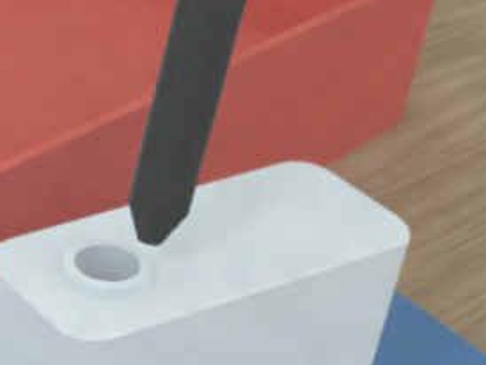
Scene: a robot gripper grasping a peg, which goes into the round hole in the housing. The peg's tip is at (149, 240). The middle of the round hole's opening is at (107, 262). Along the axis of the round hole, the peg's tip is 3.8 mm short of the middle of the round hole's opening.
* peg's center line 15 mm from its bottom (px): (179, 124)
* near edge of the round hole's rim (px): (104, 281)
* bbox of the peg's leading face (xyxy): [137, 234, 162, 245]
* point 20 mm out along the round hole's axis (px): (127, 117)
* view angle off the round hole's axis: 57.8 degrees
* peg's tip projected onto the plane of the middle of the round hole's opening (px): (145, 266)
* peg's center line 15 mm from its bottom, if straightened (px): (167, 130)
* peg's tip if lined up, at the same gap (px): (111, 237)

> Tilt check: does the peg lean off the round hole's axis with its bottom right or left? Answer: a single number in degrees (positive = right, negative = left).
-5.1

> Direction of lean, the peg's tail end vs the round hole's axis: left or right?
right

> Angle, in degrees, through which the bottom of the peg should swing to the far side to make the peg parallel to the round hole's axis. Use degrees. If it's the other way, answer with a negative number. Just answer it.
9.3

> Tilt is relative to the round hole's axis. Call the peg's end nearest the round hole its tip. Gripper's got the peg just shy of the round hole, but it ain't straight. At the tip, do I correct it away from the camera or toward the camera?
Away

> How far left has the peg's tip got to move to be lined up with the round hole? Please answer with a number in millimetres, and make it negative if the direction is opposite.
4.7

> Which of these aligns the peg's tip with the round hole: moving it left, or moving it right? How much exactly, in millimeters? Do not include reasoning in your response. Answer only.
4.7 mm left
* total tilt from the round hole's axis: 10.6 degrees
